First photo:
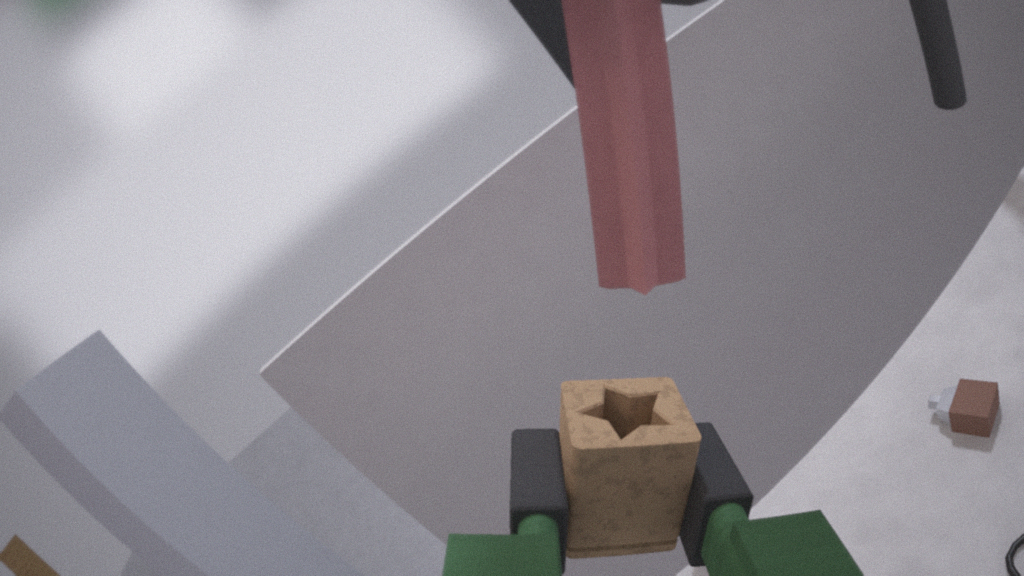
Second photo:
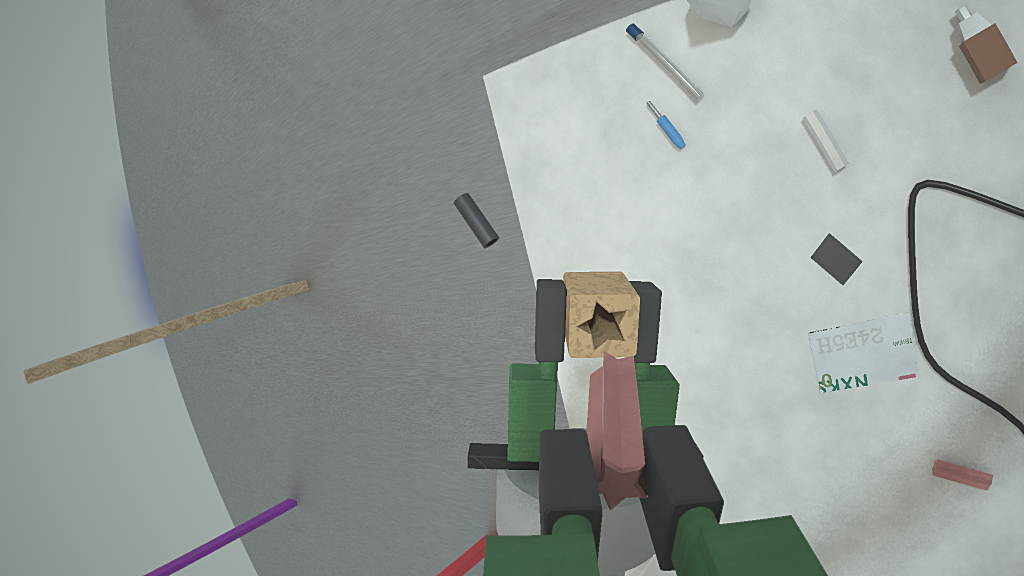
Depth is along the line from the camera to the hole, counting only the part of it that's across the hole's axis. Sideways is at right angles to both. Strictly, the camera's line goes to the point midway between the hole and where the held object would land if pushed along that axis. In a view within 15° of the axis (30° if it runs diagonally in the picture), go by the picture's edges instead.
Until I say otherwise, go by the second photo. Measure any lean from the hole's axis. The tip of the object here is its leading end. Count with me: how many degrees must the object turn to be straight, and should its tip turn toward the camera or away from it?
3 degrees, toward the camera.
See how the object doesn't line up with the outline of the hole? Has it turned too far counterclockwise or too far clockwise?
counterclockwise
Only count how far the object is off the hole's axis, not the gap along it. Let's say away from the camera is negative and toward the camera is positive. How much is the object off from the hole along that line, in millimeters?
-3 mm
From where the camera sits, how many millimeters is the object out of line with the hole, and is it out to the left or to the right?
2 mm, to the left
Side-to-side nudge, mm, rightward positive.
2 mm
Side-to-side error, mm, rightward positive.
-2 mm
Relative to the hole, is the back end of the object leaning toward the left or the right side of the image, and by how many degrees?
Toward the left side, 8 degrees
